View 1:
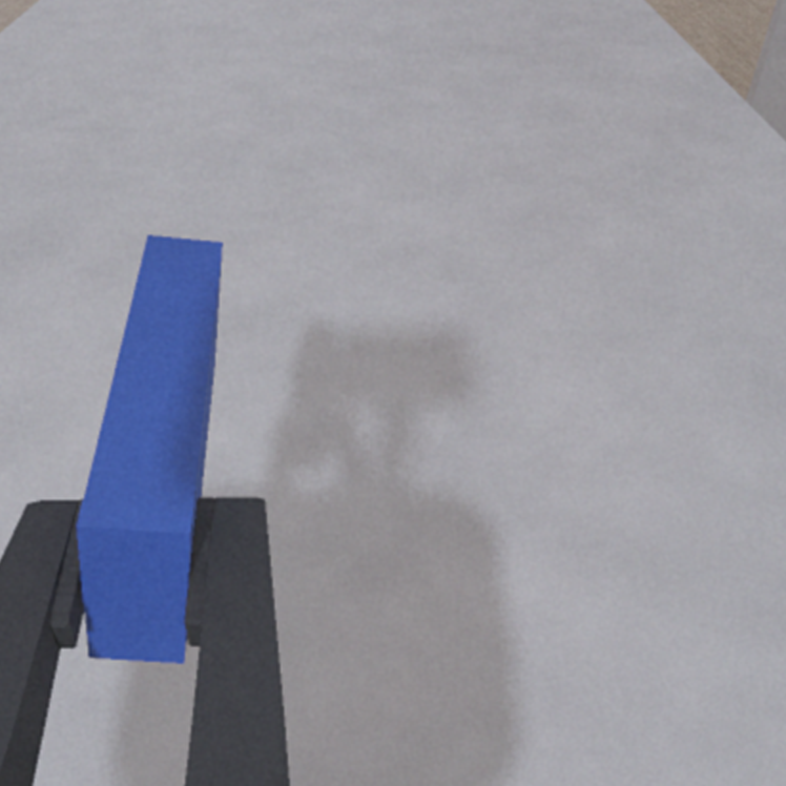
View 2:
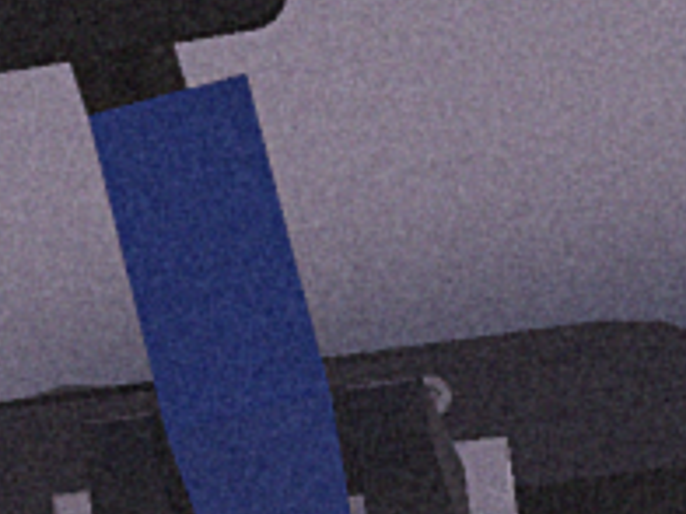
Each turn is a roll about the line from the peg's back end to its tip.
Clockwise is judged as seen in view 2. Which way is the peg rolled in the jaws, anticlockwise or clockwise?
anticlockwise
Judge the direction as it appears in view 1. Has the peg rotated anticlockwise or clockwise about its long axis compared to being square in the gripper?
clockwise
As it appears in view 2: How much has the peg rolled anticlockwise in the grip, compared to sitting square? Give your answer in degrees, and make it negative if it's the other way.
8
